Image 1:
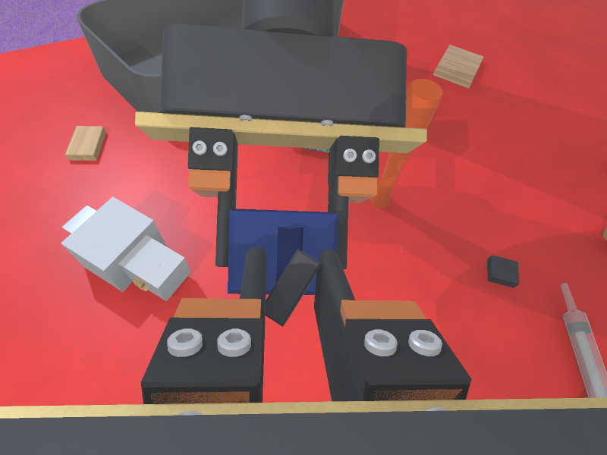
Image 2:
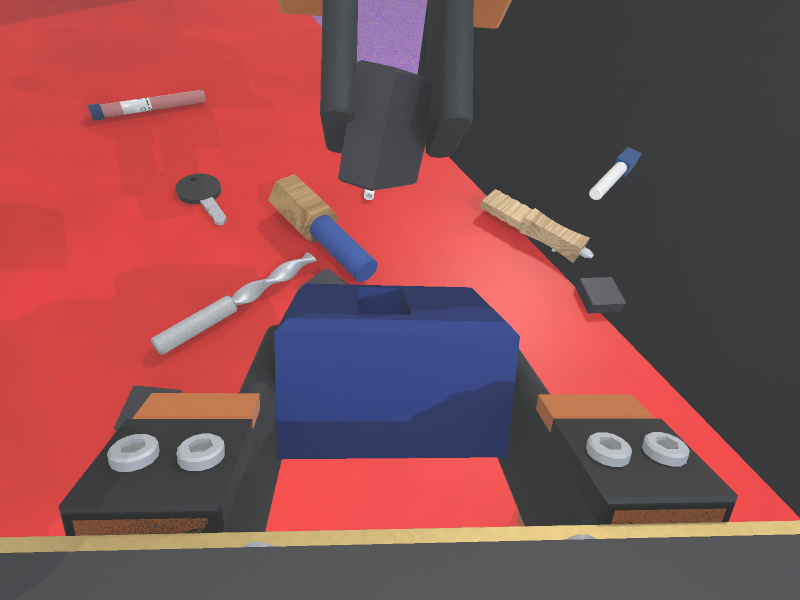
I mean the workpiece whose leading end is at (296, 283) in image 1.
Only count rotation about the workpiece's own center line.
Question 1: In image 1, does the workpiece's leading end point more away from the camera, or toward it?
Away

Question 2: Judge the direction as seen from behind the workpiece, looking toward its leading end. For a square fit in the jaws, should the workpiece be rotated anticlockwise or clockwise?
Anticlockwise

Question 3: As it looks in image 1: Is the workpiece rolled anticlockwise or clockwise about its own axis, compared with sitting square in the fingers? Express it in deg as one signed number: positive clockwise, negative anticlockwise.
30.4
